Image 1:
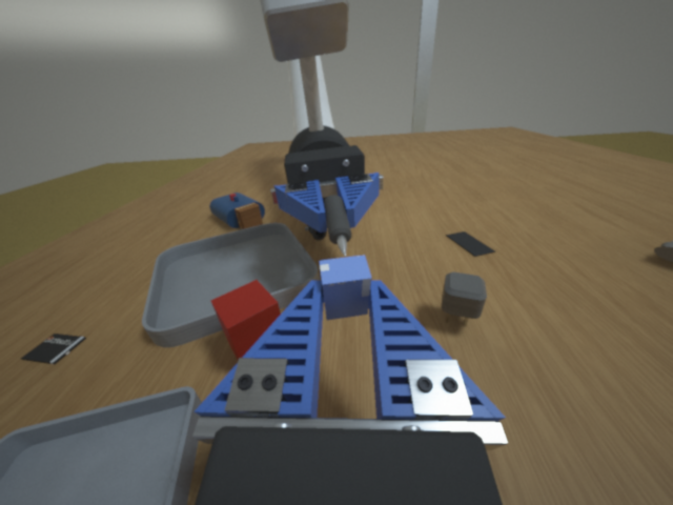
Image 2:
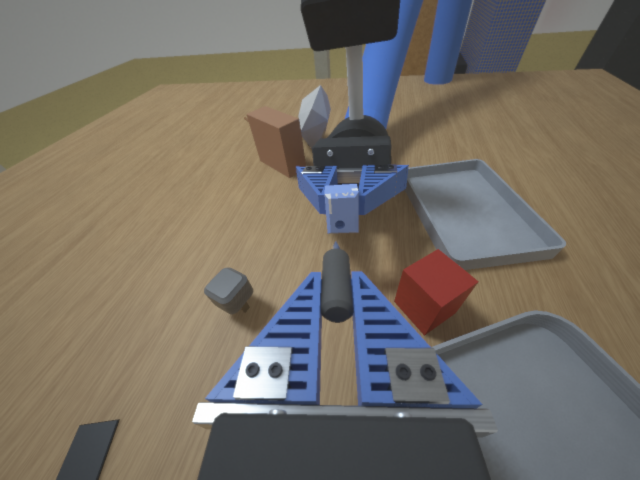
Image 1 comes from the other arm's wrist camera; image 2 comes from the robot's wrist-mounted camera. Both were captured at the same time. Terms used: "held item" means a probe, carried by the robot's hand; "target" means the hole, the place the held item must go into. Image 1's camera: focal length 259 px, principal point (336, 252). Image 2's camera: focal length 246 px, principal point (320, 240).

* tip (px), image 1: (345, 255)
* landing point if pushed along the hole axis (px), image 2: (335, 225)
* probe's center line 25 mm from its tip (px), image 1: (338, 228)
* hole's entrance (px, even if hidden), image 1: (345, 282)

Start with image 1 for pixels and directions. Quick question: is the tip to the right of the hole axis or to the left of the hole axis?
right
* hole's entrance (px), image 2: (339, 224)
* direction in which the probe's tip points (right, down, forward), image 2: [0.04, -0.56, 0.83]
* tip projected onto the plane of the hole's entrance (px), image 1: (351, 281)
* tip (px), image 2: (335, 241)
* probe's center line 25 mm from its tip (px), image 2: (336, 268)

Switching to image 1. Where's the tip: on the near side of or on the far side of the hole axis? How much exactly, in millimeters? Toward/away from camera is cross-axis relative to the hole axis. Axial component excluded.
far side, 0.7 mm

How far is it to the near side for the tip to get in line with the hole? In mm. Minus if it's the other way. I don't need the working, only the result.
+0.7
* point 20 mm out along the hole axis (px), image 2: (340, 241)

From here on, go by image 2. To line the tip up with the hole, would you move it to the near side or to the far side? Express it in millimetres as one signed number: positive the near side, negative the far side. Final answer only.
+0.4
